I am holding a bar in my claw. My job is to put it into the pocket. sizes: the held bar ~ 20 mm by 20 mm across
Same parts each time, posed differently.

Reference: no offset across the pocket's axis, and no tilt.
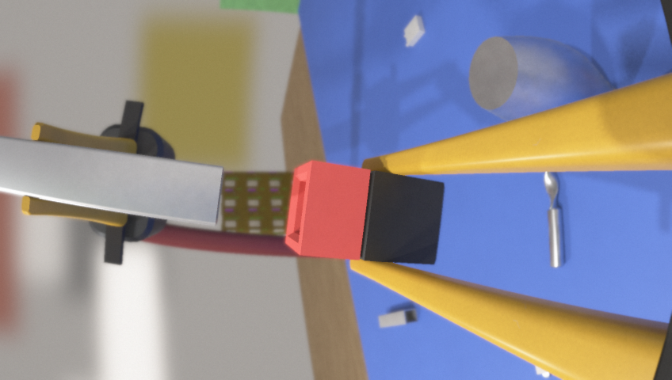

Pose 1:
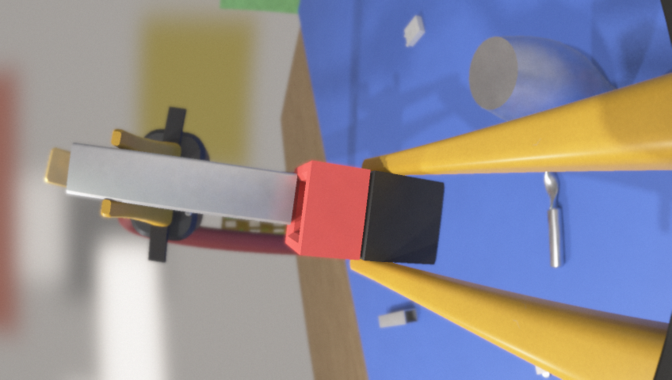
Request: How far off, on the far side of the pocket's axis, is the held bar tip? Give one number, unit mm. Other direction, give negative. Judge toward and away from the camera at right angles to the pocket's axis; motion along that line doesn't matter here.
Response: 16.1
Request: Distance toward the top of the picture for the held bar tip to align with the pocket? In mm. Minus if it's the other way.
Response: -2.9

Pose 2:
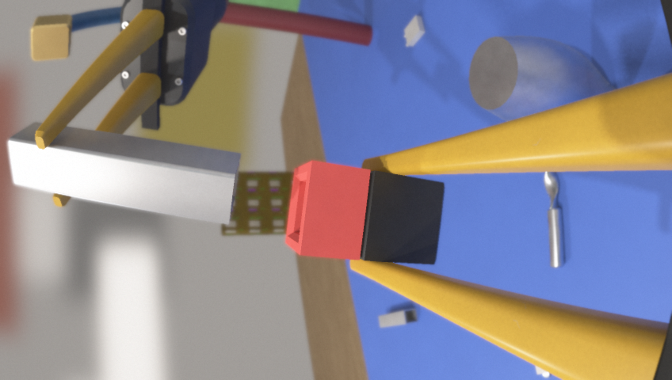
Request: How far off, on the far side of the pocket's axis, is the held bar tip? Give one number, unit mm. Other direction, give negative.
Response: 1.2
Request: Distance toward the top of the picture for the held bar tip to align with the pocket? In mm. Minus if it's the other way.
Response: -3.7

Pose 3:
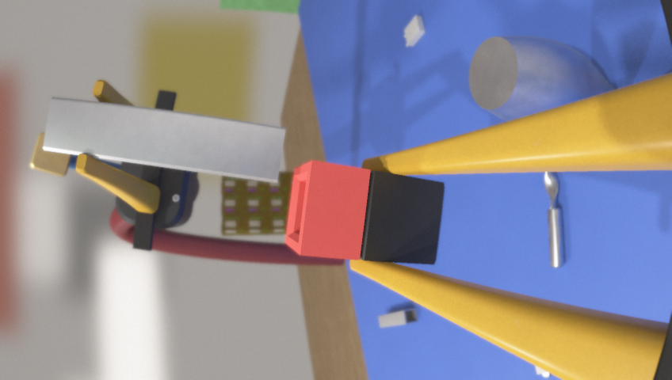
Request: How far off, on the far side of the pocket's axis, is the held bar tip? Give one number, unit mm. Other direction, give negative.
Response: 6.8
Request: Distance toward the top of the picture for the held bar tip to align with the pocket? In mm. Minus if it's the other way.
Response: -17.7

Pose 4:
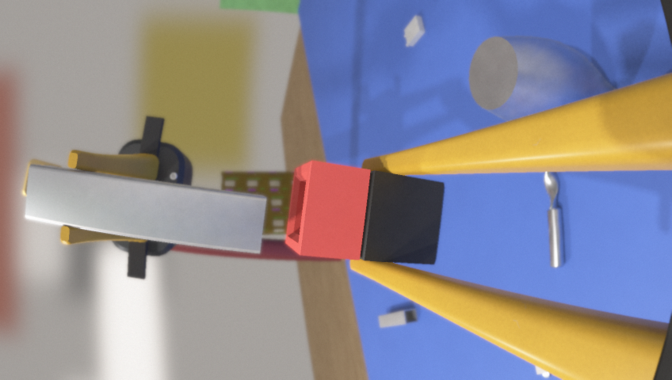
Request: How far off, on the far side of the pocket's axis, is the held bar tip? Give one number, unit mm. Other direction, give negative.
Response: 4.5
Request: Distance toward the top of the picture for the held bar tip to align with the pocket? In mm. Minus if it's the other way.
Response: 7.6

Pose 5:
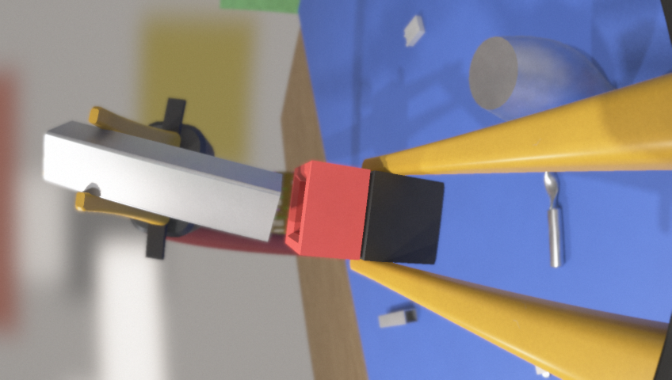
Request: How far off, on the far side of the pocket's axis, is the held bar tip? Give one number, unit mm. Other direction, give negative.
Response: 2.2
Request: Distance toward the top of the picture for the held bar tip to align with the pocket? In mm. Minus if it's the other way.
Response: 1.1

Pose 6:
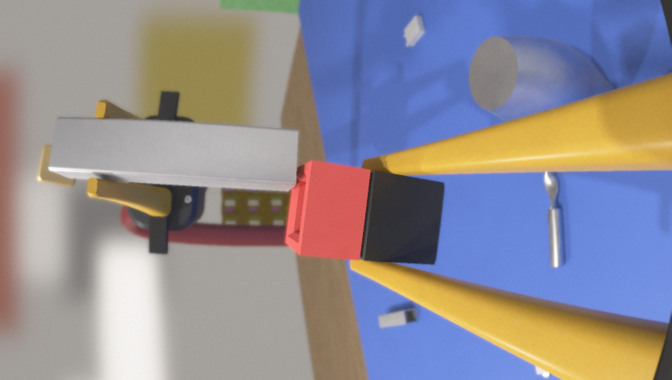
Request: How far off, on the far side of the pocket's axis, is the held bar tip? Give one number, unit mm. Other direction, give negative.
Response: 3.6
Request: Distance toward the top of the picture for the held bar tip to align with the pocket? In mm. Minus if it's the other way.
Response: -16.0

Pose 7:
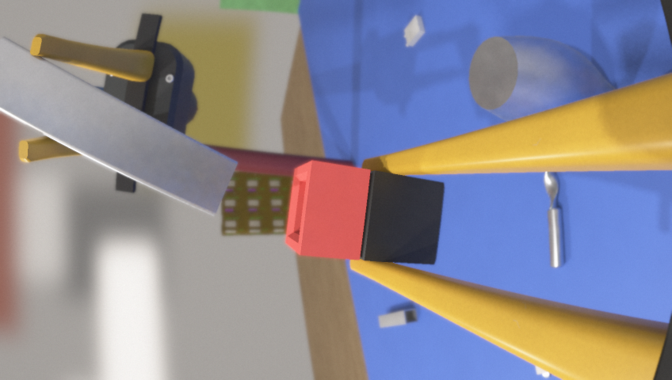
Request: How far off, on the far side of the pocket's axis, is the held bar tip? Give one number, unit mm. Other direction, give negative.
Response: 0.8
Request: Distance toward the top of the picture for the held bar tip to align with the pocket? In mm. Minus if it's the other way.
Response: -3.2
